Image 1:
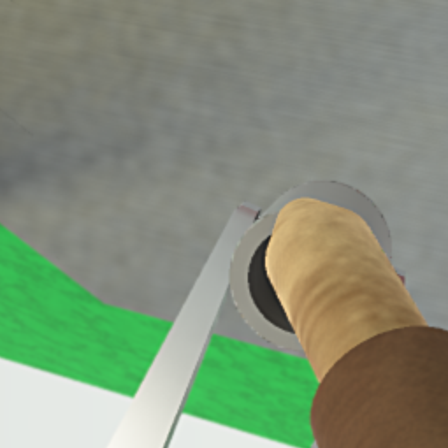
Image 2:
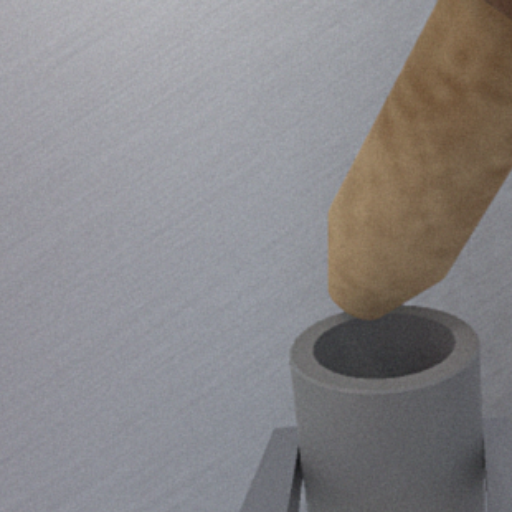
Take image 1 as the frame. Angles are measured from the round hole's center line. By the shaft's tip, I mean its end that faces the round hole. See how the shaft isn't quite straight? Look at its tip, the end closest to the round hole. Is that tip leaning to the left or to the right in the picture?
Left
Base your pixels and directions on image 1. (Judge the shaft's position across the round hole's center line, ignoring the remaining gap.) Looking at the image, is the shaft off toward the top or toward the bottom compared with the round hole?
It's off toward the top of the image.
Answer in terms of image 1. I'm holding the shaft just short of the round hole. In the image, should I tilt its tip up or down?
Down
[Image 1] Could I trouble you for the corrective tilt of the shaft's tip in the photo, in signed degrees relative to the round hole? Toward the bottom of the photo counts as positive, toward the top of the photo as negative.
+22°
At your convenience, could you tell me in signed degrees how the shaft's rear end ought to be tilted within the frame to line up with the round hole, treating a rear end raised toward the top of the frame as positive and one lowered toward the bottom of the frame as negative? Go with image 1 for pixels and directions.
+22°
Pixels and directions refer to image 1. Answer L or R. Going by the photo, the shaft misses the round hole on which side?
R
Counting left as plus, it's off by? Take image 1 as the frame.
-0.7 mm
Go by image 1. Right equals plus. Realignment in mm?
-0.7 mm
